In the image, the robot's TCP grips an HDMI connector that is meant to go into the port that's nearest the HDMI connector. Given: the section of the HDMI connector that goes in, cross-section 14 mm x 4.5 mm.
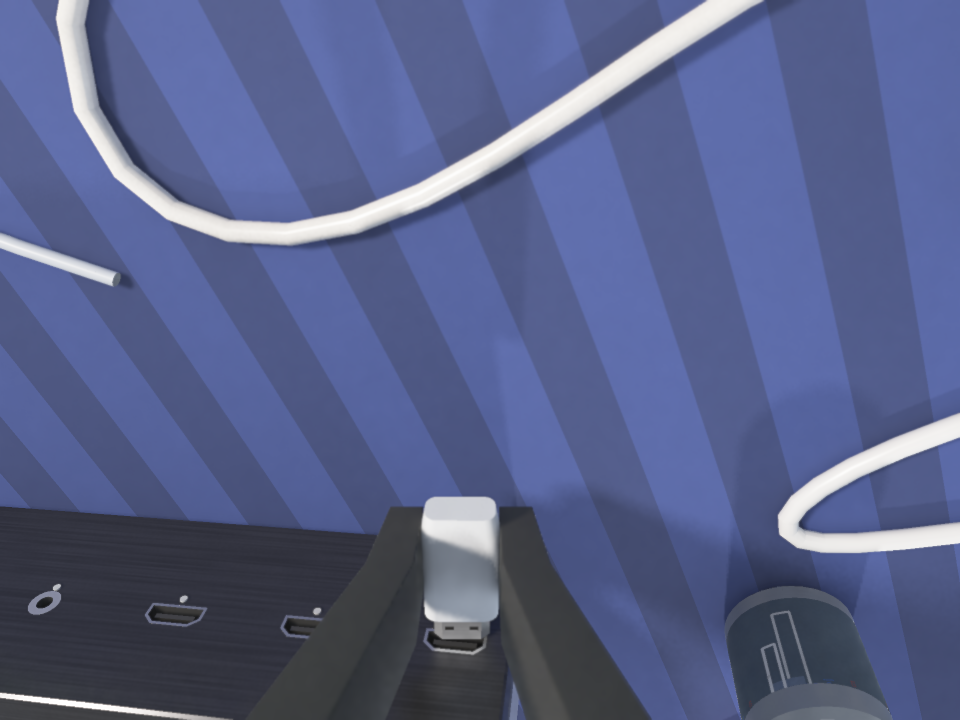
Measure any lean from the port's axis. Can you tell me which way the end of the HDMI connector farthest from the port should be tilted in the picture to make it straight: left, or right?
Left
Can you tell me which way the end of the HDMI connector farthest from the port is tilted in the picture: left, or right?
Right
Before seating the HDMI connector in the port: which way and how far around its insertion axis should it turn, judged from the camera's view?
clockwise 8°
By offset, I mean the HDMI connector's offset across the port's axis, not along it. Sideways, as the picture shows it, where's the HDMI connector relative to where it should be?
Too far right
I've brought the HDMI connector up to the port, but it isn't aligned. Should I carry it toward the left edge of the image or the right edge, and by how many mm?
The left edge, 2.0 mm
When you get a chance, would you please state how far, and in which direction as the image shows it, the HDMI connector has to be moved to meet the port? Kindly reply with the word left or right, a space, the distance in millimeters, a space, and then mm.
left 2.0 mm
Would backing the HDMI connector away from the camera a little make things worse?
Yes
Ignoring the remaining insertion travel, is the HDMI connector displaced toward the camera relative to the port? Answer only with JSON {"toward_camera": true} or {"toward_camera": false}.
{"toward_camera": false}
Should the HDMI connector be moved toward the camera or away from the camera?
toward the camera
